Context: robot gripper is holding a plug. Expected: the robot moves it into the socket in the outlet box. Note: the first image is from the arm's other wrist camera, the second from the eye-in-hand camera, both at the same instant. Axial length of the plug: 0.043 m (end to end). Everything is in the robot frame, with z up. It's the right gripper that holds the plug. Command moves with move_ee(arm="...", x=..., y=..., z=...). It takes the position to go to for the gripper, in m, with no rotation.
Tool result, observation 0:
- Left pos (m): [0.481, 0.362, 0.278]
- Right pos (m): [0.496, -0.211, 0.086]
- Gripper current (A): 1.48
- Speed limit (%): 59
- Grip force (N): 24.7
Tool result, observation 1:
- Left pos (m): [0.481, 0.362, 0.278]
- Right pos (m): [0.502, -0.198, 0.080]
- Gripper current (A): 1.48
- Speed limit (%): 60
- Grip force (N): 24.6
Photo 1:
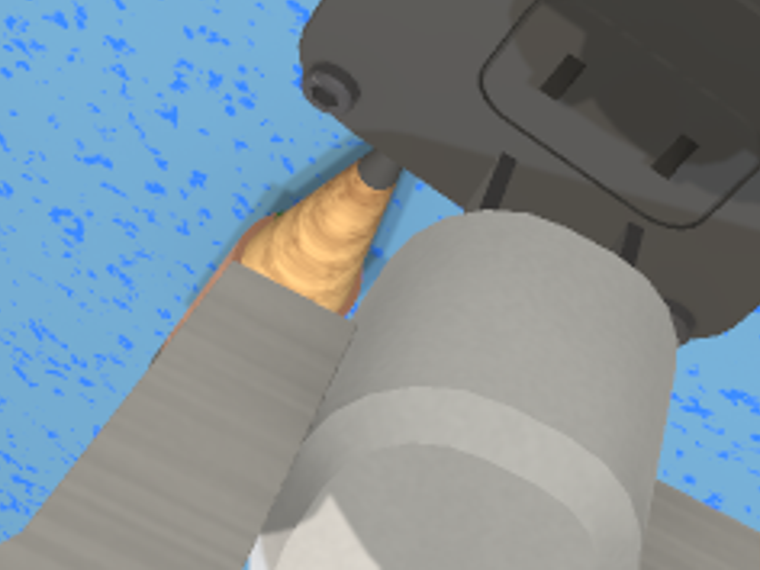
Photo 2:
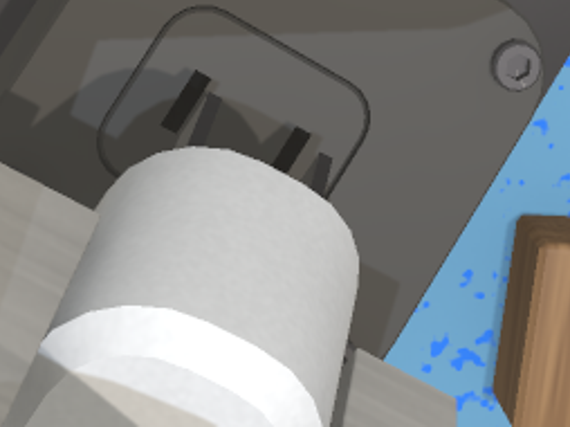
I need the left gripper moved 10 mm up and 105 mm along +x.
move_ee(arm="left", x=0.586, y=0.362, z=0.288)
